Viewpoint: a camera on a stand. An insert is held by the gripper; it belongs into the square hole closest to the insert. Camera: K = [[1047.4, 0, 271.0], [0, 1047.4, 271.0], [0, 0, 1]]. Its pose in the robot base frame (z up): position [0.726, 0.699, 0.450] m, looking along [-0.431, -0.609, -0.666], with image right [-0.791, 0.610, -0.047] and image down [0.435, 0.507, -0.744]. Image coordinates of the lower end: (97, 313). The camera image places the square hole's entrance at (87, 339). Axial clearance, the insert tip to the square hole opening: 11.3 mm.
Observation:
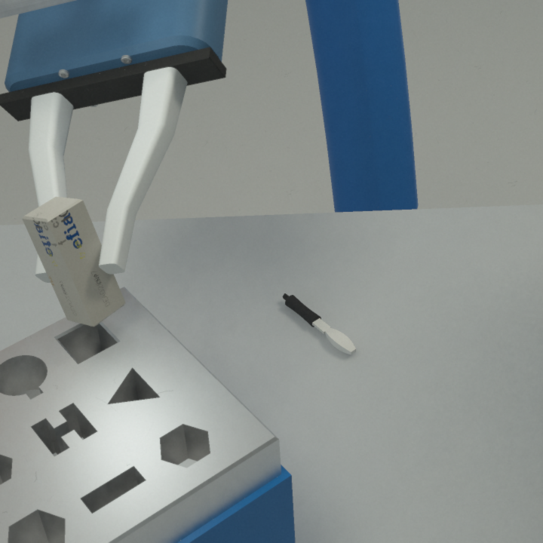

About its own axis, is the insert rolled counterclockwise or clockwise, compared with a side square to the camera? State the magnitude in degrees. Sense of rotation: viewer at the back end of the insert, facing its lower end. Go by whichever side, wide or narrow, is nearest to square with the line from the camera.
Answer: 29° counterclockwise
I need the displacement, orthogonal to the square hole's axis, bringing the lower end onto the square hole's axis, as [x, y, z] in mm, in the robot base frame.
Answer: [7.4, 0.1, 0.0]
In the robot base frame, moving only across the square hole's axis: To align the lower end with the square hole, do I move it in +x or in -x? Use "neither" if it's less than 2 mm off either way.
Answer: +x
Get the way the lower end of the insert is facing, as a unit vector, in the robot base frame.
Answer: [-0.04, 0.35, -0.94]
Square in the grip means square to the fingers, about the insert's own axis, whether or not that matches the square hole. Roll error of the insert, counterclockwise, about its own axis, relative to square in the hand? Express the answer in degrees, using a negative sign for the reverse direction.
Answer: -25
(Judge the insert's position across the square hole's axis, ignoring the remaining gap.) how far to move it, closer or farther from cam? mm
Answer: closer, 2.8 mm
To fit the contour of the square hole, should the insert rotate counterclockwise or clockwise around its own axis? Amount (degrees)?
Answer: 13° clockwise
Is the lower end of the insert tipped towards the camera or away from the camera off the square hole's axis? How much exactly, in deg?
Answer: 18° towards
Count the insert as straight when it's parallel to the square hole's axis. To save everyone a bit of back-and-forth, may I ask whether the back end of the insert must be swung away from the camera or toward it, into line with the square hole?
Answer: Toward
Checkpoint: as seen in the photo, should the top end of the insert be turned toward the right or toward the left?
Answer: right
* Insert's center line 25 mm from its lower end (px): (76, 264)
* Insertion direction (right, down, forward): [0.05, 0.74, 0.67]
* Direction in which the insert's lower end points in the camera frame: [0.29, 0.86, 0.43]
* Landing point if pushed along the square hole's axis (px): (101, 331)
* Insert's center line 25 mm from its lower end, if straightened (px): (88, 271)
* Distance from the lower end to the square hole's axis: 7.4 mm
